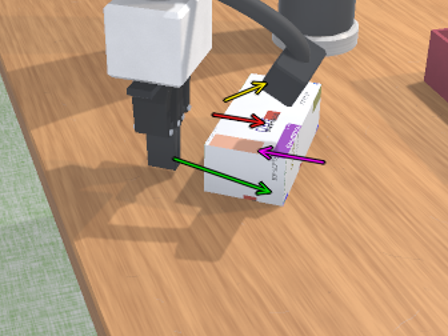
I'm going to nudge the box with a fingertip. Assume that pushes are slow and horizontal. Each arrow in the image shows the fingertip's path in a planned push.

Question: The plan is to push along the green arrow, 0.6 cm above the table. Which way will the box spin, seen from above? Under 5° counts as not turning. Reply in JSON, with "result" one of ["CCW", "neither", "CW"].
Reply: {"result": "CCW"}

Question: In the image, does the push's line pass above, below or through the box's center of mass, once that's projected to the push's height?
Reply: Below it

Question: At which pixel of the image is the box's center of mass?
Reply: [265, 135]

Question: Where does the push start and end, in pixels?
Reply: From [174, 158] to [269, 191]
